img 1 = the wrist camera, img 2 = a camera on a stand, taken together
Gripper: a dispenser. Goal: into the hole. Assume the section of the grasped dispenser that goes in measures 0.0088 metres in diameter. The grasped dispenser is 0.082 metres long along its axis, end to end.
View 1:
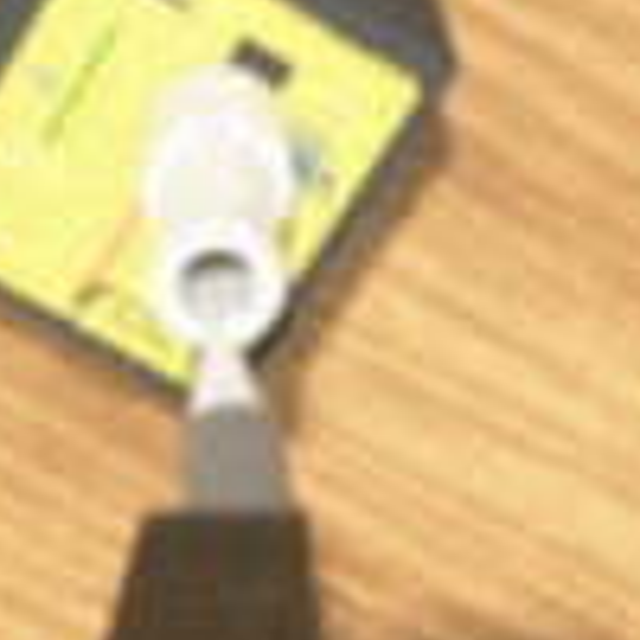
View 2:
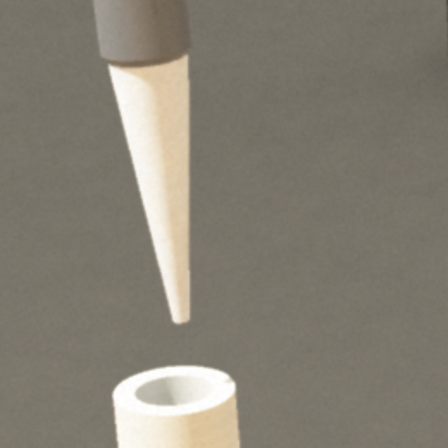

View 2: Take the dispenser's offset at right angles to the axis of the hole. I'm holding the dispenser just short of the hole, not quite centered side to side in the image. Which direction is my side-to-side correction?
Leftward.
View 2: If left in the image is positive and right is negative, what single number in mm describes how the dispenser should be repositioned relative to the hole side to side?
+2 mm
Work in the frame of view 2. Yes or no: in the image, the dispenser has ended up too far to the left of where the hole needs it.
No
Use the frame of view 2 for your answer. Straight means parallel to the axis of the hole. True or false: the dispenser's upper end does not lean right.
true
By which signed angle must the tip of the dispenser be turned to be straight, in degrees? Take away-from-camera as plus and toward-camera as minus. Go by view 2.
+2.3°
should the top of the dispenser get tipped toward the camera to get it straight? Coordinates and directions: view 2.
yes
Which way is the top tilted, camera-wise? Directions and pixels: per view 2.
Away from the camera.
